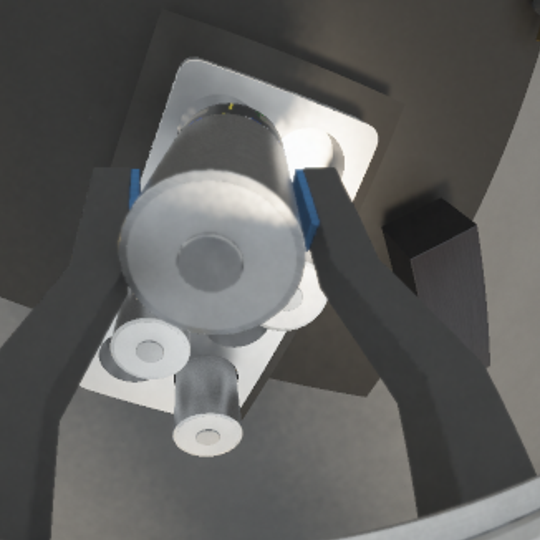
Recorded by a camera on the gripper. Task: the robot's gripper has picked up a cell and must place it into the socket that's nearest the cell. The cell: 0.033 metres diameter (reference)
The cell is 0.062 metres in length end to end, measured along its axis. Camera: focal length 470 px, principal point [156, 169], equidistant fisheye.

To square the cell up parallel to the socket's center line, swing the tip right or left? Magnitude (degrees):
8° left
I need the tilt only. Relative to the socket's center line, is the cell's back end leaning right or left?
left
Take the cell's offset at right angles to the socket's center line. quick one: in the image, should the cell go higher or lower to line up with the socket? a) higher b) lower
b
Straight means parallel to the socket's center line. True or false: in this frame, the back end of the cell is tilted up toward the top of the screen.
False
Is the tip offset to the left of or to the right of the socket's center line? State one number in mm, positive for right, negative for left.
-1.3
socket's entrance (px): [218, 135]
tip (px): [229, 158]
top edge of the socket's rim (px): [219, 94]
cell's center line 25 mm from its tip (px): [223, 188]
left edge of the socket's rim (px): [177, 134]
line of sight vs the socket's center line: 13°
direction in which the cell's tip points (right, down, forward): [0.19, -0.31, 0.93]
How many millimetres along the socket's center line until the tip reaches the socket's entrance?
Can't tell exactly when looking along the axis: probably 50 to 71 mm. A side view would help.
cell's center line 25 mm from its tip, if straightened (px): [237, 185]
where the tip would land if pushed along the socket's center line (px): [216, 119]
